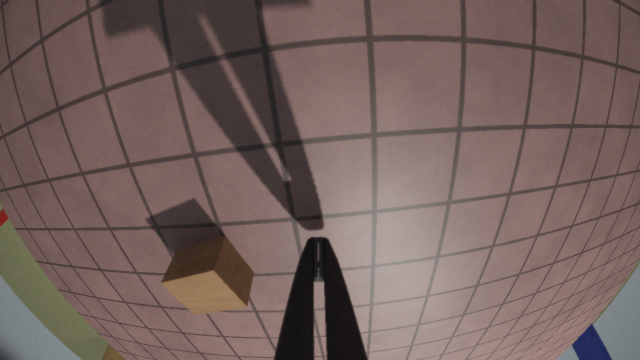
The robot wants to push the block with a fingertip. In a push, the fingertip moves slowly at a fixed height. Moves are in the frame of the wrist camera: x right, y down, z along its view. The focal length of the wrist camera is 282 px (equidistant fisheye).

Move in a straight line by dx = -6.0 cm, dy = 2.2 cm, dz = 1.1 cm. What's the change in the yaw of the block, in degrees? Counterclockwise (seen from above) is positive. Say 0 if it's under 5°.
0
